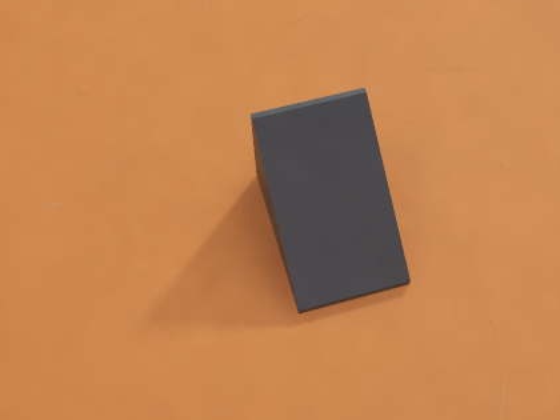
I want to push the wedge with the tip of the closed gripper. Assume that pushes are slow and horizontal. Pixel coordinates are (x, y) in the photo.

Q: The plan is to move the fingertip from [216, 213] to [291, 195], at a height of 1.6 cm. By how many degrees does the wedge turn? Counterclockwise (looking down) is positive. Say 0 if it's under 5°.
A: 0
